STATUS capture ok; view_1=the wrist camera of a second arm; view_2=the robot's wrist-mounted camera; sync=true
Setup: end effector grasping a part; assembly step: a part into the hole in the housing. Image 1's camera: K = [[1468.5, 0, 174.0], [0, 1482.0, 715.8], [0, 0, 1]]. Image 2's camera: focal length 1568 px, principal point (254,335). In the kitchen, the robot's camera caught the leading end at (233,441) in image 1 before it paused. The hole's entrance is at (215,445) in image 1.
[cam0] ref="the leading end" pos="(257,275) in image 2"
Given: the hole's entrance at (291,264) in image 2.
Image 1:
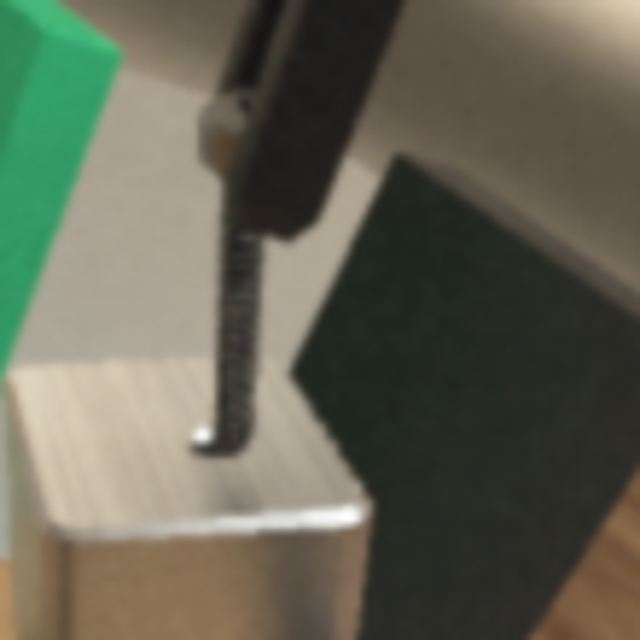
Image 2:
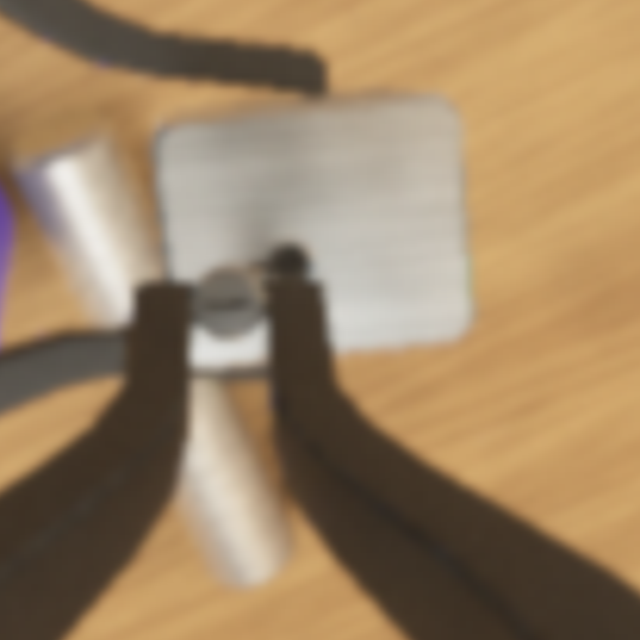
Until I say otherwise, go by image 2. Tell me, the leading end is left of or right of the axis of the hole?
left

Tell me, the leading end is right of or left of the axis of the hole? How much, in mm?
left, 3.2 mm
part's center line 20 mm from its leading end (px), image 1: (245,161)
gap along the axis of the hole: 1.8 mm
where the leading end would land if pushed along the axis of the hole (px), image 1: (232,464)
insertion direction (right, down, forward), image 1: [-0.03, 0.81, 0.59]

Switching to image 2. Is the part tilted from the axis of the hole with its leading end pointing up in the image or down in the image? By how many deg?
down, 2°

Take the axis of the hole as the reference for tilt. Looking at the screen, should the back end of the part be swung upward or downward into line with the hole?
downward
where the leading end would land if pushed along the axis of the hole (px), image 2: (256,273)
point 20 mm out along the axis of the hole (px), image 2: (311,296)
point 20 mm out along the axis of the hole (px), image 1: (230,158)
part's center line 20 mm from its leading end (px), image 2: (231,300)

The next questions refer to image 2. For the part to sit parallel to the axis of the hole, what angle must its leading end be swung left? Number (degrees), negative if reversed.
9

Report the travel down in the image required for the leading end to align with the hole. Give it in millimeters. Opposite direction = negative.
-0.8

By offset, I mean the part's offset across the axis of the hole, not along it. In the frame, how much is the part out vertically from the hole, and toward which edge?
0.8 mm, toward the bottom edge
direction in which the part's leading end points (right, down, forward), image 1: [-0.01, 0.71, 0.71]
